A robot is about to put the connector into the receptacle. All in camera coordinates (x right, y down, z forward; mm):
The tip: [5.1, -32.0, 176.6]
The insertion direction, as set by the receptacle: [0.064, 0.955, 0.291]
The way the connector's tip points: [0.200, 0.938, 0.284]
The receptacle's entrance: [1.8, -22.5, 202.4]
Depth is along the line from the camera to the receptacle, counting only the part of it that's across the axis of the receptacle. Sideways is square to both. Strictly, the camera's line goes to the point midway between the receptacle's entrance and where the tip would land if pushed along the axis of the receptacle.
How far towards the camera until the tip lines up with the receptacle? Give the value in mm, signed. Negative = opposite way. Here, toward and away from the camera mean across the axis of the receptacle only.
-21.9
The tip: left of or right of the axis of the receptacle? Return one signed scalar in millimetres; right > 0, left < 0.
4.5
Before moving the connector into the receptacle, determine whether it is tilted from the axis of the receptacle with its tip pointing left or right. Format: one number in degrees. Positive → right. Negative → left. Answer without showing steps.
7.8
